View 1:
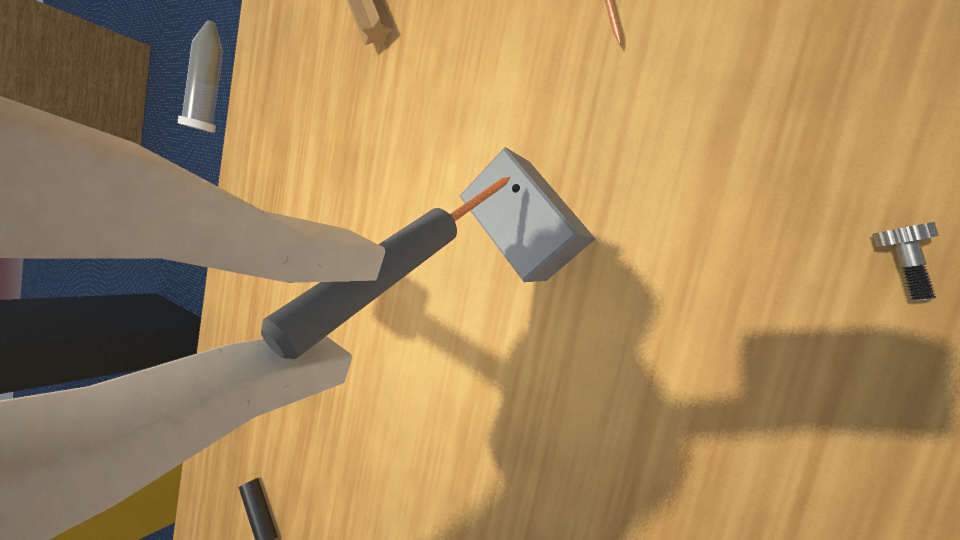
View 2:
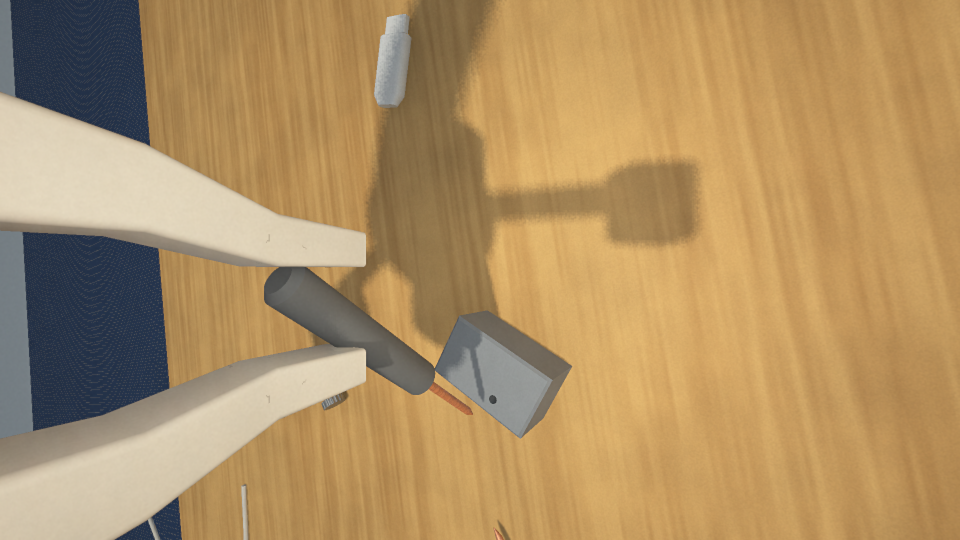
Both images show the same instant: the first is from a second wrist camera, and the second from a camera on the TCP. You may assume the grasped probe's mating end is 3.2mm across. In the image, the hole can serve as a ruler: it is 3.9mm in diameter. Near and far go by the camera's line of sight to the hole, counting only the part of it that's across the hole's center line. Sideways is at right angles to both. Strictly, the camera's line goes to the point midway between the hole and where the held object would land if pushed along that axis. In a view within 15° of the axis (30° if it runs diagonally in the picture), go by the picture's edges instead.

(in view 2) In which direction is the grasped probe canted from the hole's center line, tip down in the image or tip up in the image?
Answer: Down
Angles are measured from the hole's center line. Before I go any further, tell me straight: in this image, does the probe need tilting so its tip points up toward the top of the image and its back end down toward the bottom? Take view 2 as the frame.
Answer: Yes
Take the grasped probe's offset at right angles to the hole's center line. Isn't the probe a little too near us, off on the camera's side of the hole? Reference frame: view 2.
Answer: No
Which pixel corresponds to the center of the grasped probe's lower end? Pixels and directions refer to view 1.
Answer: (510, 177)
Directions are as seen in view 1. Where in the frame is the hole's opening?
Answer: (515, 188)
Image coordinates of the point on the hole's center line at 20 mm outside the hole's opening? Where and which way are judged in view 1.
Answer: (494, 179)
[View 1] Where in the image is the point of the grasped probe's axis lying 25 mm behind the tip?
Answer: (472, 203)
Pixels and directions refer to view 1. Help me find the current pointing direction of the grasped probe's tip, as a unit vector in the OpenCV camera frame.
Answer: [0.58, -0.52, 0.63]
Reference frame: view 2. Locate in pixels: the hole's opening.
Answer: (492, 399)
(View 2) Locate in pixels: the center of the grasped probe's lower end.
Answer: (472, 414)
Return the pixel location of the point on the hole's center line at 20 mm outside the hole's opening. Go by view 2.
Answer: (469, 413)
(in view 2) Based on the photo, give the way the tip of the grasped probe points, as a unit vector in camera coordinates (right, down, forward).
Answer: [0.42, 0.56, 0.72]
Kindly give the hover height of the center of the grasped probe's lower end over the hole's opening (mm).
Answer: 13.3
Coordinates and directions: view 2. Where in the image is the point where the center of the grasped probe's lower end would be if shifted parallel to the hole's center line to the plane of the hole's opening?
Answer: (487, 405)
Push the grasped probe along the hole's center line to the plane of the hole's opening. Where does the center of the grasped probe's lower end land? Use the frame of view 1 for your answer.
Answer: (523, 183)
